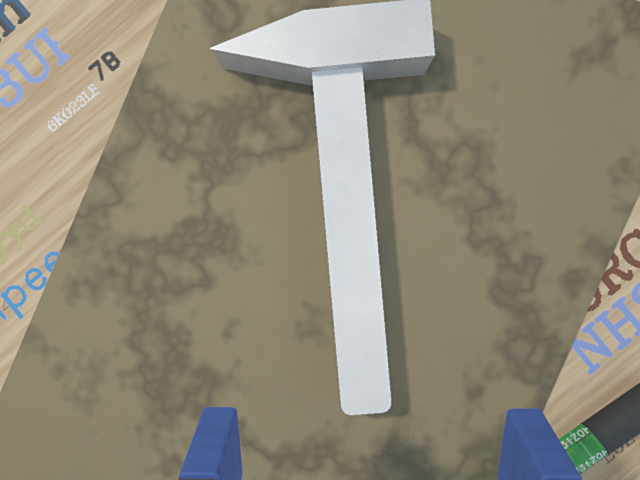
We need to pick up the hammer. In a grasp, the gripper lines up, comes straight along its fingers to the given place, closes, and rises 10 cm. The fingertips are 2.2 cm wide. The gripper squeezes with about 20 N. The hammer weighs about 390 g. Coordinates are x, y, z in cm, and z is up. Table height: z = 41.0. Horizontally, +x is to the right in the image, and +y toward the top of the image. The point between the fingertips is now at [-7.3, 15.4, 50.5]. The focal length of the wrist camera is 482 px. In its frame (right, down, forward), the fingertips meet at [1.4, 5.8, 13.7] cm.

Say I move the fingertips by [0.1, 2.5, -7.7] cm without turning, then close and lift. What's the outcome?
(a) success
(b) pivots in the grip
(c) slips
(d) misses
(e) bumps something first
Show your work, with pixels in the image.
Open fingertips: [275, 312] and [442, 312]
Their height above the table: 1.8 cm
Way in: clear.
The fingers overlap it by 0.4 cm from their tips.
Width at the pads: 2.2 cm
Once gripped, the pads press on it about 10° from head-on.
Weight: about 390 g
Center of mass: [342, 65]
That's more twist than the pads can resist.
Answer: b

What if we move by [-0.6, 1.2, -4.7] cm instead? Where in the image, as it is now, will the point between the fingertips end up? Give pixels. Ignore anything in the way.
[345, 358]

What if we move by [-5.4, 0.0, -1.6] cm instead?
[195, 419]

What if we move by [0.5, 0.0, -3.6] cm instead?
[375, 400]

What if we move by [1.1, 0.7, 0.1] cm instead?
[409, 421]

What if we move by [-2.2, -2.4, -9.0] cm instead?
[309, 412]
